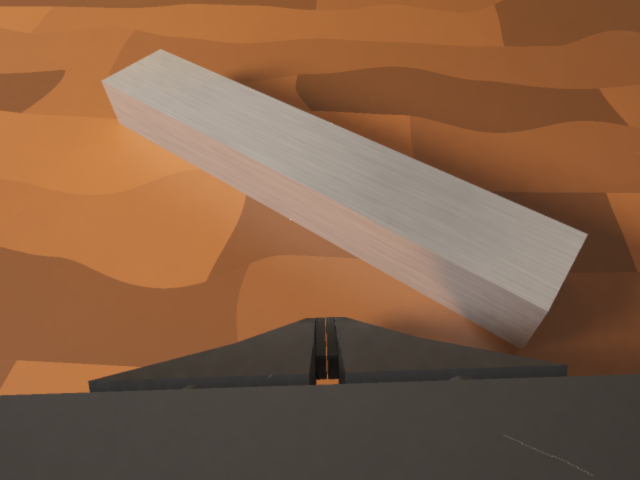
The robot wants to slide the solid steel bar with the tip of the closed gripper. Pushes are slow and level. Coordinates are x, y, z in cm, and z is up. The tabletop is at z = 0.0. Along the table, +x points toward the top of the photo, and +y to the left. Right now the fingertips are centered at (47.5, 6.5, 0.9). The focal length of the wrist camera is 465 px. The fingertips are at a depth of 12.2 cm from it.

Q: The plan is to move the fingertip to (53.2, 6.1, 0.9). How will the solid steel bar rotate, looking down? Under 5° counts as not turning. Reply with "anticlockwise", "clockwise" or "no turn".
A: anticlockwise

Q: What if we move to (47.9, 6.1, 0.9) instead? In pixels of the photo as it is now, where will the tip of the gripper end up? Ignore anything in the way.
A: (342, 312)

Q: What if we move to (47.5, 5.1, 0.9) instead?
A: (381, 325)

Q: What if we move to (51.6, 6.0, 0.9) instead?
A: (340, 211)
